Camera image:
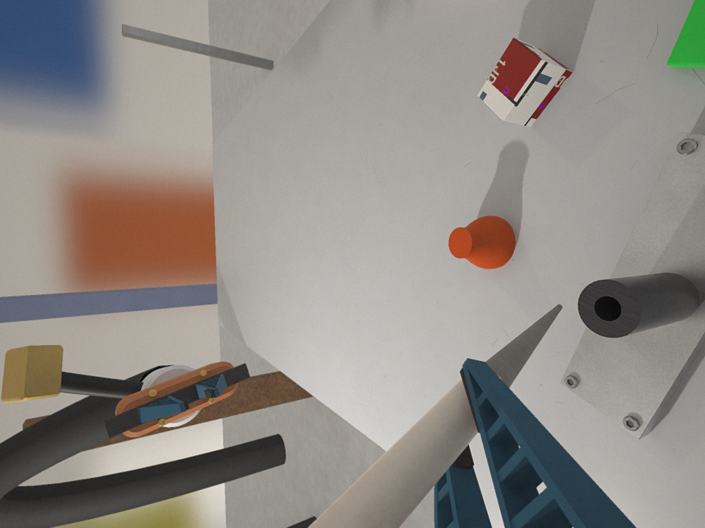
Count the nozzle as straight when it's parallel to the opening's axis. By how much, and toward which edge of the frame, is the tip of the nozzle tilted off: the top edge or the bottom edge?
19° toward the top edge
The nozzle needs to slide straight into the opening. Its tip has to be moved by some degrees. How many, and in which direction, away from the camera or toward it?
6 degrees, toward the camera.
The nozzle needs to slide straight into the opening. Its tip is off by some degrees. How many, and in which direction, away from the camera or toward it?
6 degrees, away from the camera.
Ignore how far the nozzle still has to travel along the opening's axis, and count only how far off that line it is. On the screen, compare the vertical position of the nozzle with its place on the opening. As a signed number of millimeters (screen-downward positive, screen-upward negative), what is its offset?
-4 mm
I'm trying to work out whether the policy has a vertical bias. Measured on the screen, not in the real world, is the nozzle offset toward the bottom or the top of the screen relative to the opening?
Top
